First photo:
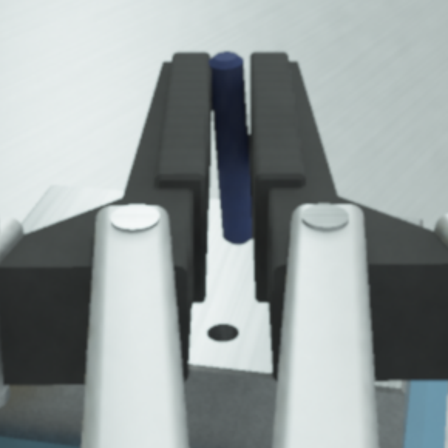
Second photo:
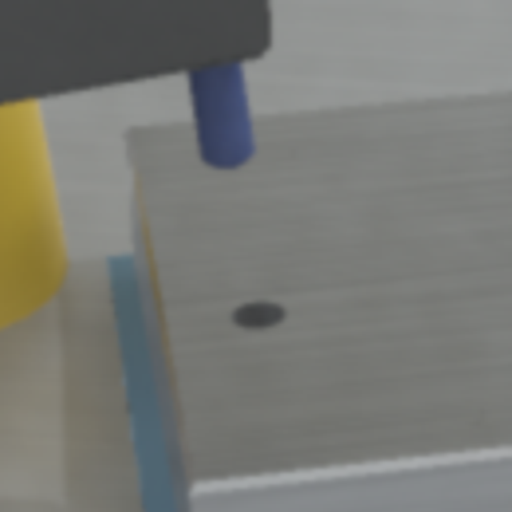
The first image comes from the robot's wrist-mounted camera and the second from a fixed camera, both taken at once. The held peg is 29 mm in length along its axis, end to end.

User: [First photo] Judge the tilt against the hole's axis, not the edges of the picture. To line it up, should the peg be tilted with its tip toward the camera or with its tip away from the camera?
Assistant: Tilt it 4° with its tip toward the camera.
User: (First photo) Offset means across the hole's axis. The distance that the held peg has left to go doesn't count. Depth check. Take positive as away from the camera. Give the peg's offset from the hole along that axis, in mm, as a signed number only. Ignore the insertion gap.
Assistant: -3
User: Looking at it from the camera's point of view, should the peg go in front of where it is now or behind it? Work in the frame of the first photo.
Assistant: behind
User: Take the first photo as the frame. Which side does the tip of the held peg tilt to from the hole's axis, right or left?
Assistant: right
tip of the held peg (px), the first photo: [239, 239]
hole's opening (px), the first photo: [222, 332]
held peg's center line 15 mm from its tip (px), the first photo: [232, 145]
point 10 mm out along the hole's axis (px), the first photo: [222, 273]
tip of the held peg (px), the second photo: [229, 162]
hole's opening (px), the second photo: [258, 315]
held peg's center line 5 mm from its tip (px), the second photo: [221, 109]
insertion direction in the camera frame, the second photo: [0.00, 0.90, 0.43]
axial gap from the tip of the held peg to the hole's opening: 17 mm
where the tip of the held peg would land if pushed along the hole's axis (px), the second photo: [239, 332]
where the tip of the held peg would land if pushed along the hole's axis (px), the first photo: [238, 342]
